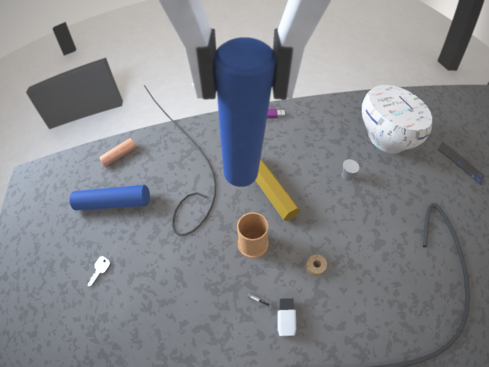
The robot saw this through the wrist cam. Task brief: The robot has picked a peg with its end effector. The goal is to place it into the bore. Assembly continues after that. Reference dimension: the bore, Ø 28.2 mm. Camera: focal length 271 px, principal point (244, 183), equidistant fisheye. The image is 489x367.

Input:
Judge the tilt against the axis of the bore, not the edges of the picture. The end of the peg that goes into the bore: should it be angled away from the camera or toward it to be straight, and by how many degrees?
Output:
Toward the camera, 11°
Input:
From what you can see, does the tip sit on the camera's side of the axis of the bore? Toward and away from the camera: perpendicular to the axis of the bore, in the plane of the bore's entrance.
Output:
no
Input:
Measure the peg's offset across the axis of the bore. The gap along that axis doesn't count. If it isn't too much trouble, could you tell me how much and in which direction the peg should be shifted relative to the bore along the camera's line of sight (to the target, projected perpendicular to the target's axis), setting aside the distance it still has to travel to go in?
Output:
12 mm toward the camera
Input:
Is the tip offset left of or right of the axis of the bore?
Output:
left
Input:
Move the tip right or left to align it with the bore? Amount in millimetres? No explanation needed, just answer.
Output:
right, 8 mm
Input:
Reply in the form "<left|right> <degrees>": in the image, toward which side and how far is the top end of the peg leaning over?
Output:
right 3
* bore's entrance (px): (252, 226)
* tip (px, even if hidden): (240, 172)
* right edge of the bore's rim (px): (267, 225)
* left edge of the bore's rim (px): (238, 226)
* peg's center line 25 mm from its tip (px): (241, 156)
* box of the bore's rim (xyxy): [238, 213, 267, 239]
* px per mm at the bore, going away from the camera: 0.9
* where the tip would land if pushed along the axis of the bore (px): (244, 215)
